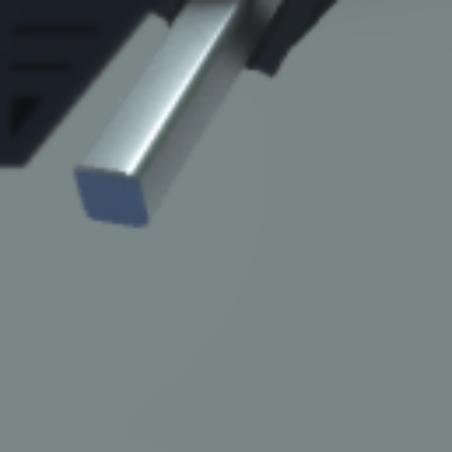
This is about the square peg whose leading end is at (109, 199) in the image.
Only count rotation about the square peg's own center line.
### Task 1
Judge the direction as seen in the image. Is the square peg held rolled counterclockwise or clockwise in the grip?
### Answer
counterclockwise
